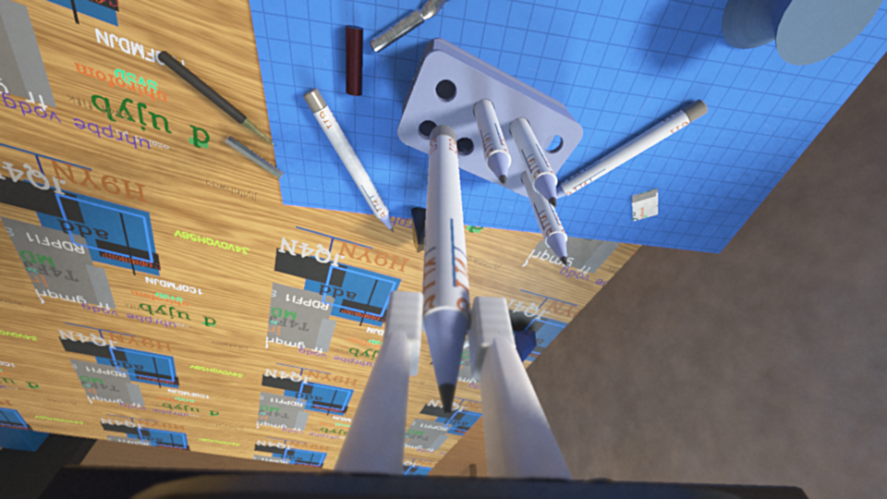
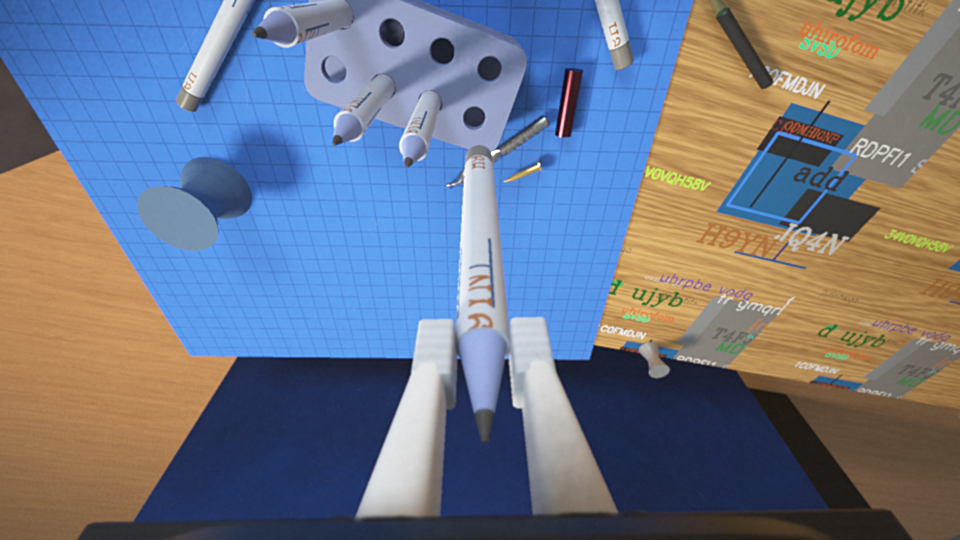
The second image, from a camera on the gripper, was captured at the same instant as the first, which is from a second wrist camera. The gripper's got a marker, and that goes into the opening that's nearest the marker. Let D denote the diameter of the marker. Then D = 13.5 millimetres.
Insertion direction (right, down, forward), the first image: [-0.01, -0.64, 0.77]
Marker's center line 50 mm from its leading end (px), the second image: x=479, y=203
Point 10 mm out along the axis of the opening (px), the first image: x=445, y=95
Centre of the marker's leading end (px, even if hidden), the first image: x=442, y=136
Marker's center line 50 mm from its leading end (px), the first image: x=443, y=182
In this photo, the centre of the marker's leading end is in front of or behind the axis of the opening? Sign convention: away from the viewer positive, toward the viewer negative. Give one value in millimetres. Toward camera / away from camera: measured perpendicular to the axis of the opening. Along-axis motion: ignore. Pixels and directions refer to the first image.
2
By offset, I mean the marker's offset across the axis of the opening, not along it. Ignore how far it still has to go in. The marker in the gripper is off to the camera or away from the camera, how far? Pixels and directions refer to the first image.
Away from the camera, 2 mm.
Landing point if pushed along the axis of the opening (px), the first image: x=442, y=93
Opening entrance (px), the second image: x=474, y=118
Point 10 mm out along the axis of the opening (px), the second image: x=474, y=122
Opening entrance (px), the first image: x=445, y=91
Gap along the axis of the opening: 76 mm
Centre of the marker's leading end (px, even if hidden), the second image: x=478, y=157
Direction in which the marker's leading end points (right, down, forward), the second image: [-0.01, -0.60, 0.80]
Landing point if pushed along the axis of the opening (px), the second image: x=478, y=115
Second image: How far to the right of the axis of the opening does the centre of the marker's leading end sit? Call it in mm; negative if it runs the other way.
2
